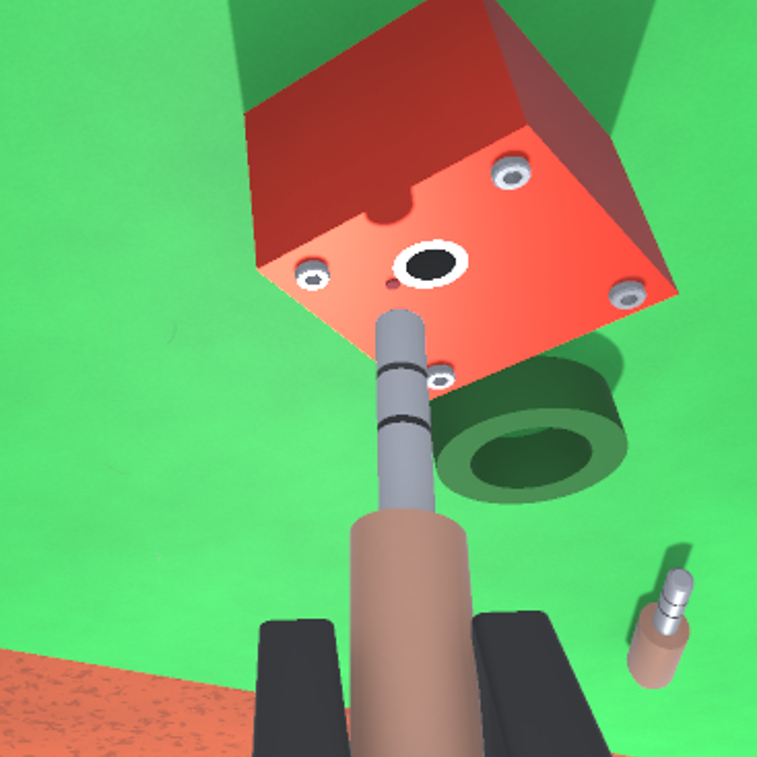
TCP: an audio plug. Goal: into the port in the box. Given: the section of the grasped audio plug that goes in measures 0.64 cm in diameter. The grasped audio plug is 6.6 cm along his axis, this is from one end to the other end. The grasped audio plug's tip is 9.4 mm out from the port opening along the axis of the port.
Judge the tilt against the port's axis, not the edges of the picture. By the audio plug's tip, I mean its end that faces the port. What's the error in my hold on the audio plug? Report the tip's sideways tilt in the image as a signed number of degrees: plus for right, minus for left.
7.1°

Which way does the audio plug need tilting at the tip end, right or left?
Left

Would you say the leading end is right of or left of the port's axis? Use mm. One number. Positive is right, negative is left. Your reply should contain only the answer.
-5.5

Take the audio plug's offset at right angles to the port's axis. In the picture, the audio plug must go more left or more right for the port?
More right

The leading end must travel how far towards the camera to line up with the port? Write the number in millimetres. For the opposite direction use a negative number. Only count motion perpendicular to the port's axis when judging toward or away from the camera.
-2.0

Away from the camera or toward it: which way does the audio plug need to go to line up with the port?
away
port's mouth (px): (430, 264)
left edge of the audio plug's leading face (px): (382, 319)
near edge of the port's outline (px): (427, 249)
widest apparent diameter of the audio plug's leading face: 34 px
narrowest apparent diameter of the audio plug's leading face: 20 px
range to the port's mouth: 15.5 cm
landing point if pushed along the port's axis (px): (388, 262)
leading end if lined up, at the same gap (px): (443, 320)
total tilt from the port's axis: 7.4 degrees
